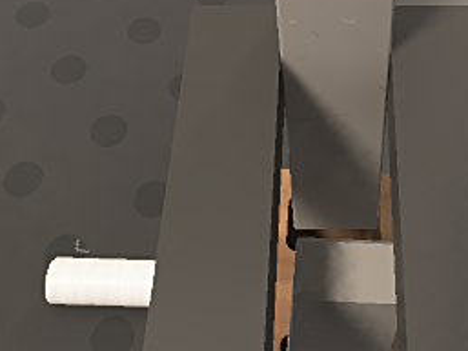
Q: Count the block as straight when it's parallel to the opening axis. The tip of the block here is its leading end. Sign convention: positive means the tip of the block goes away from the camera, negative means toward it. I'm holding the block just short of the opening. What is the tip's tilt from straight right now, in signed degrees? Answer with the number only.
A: 2

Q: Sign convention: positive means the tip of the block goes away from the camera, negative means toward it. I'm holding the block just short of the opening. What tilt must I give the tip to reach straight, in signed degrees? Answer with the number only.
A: -2

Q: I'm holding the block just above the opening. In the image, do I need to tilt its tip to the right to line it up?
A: No
